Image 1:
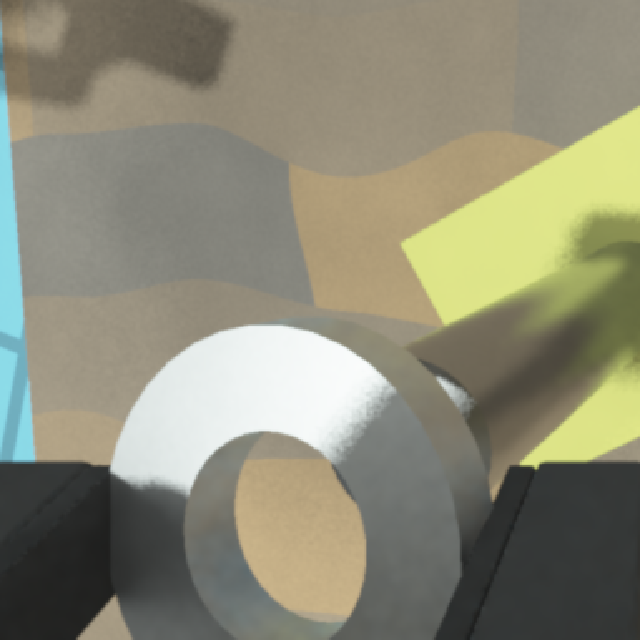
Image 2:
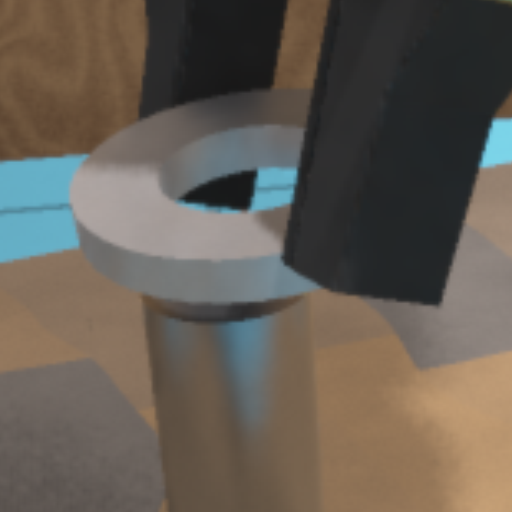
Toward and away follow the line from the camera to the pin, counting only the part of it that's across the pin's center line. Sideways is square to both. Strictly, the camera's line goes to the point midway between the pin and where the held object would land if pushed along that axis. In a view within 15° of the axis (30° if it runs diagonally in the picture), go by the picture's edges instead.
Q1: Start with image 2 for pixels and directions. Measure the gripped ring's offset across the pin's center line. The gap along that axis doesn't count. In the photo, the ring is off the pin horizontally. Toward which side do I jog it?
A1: The left side
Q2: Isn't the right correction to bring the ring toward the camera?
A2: No
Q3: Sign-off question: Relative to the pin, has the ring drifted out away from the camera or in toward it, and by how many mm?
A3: In toward the camera, 1.6 mm
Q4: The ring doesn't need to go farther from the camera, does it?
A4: Yes, it does.
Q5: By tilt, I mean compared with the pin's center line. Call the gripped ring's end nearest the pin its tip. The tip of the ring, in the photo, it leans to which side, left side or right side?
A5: right
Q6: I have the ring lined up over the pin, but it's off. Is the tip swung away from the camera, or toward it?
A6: Away from the camera.
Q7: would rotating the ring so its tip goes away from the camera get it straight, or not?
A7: no
